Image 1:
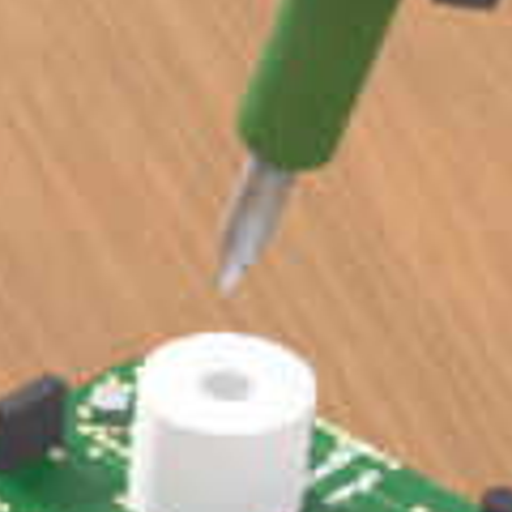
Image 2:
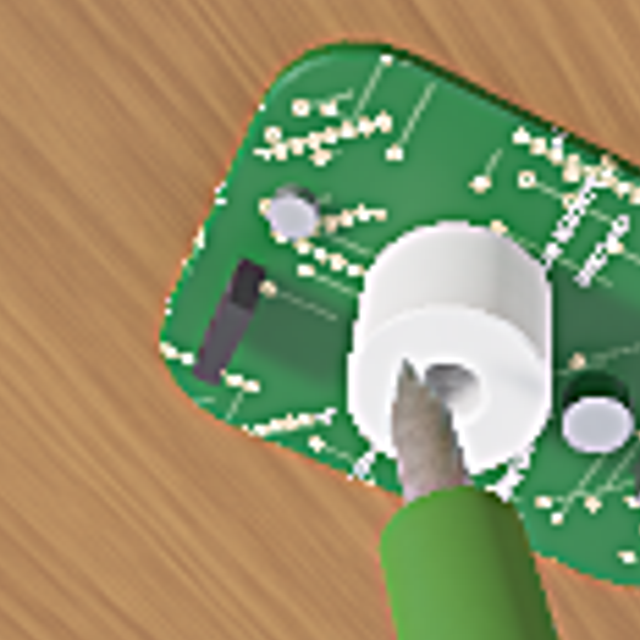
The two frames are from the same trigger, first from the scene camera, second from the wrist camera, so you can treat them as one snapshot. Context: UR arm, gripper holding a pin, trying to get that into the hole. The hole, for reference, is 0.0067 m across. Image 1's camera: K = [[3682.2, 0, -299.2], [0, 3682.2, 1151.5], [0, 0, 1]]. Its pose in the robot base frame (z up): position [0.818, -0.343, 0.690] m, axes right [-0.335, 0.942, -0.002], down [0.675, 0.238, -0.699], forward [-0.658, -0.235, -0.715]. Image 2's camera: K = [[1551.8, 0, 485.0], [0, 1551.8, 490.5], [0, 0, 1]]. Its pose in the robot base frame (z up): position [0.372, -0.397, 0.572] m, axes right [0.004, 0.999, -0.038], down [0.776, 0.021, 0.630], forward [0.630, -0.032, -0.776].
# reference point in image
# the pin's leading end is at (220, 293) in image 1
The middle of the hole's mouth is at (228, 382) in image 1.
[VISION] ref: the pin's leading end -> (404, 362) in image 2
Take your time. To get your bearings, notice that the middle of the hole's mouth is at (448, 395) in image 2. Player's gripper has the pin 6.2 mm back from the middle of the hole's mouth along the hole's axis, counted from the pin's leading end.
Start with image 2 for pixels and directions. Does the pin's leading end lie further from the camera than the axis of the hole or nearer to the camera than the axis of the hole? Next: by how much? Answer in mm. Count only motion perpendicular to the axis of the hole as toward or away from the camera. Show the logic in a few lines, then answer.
Image 2: leading end at (404, 362), hole at (448, 395)
Image 1: leading end at (220, 293), hole at (228, 382)
Let g be the gap along the axis, d the offset away from image 2's camera, and s the offset to the right in image 2
s ≈ -4.5 mm
In image 2 it looks -2.6 mm out along the axis: 0.58 g + 0.81 d + 0.02 s = -2.6
In image 1 it looks 9.9 mm out along the axis: 0.83 g - 0.53 d - 0.16 s = 9.9
Solving: g = 6.2 mm, d = -7.6 mm
=> 7.6 mm nearer

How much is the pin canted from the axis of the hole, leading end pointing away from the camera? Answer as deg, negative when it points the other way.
-3
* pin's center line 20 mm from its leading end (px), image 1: (275, 157)
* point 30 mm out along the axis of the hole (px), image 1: (255, 148)
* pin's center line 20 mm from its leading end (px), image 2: (444, 512)
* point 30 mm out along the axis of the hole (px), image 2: (428, 606)
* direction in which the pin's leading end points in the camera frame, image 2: [-0.20, -0.68, 0.71]
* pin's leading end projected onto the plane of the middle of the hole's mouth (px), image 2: (409, 325)
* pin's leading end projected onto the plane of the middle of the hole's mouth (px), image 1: (215, 339)
